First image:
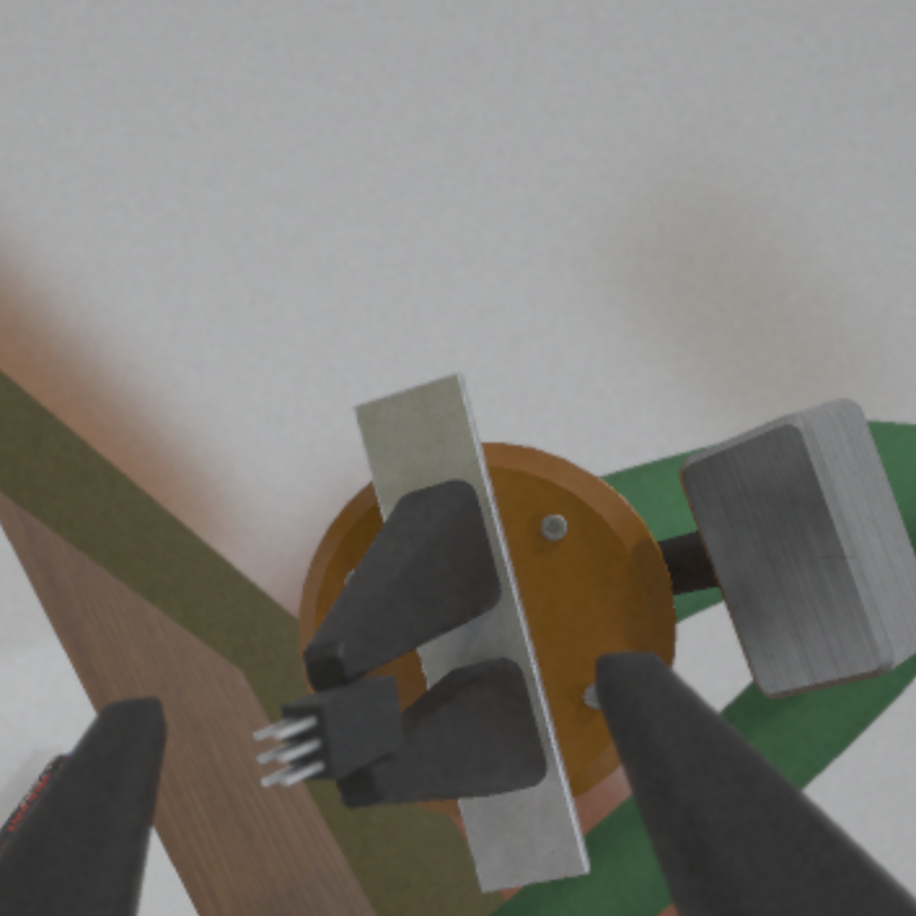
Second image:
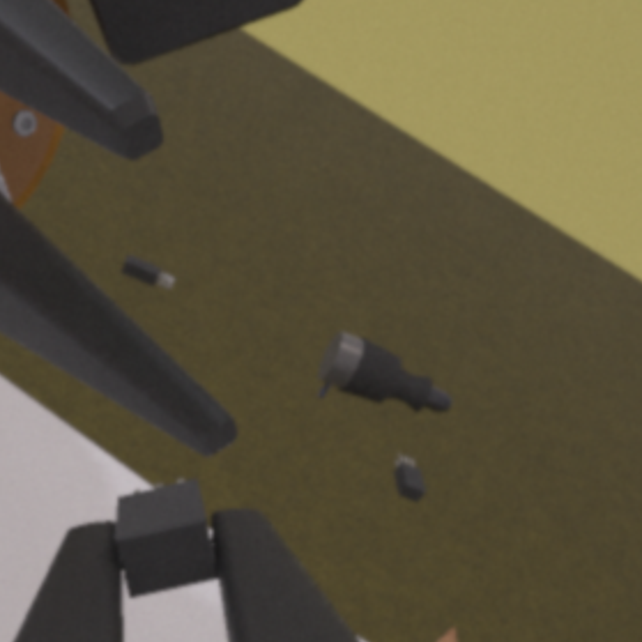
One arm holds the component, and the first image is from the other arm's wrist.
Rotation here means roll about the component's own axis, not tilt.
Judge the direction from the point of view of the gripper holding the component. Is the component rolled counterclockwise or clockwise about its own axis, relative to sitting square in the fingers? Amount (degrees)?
8° counterclockwise

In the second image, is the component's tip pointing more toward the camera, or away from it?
away
